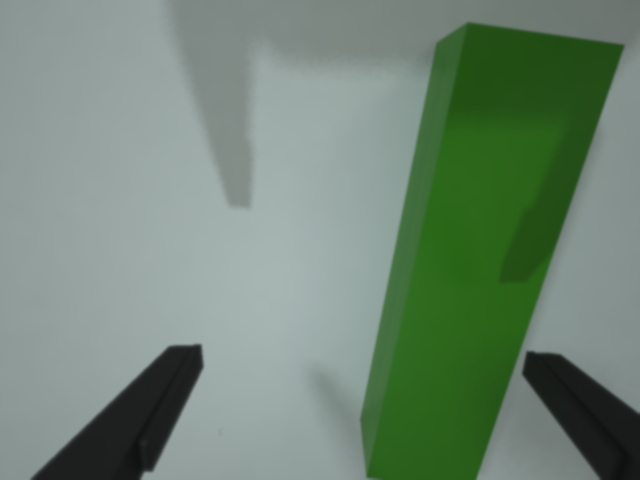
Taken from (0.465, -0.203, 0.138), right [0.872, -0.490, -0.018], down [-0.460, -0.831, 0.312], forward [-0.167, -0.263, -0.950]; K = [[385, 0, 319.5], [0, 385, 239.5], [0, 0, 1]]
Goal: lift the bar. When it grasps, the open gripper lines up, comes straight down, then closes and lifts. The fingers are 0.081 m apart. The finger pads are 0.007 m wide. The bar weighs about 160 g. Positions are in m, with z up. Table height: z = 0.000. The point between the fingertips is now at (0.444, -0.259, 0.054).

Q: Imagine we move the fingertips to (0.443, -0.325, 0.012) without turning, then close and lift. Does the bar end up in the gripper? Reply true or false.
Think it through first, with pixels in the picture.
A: Open fingertips: (328, 415) and (529, 420)
Their height above the table: 0.012 m
Way in: clear.
The fingers overlap it by 0.017 m from their tips.
Width at the pads: 0.040 m
Once gripped, the pads press on it about 5° from head-on.
Weight: about 160 g
Center of mass: (456, 283), 0.061 m horizontally from the middle of where it's gripped
The pads can hold that.
Answer: true
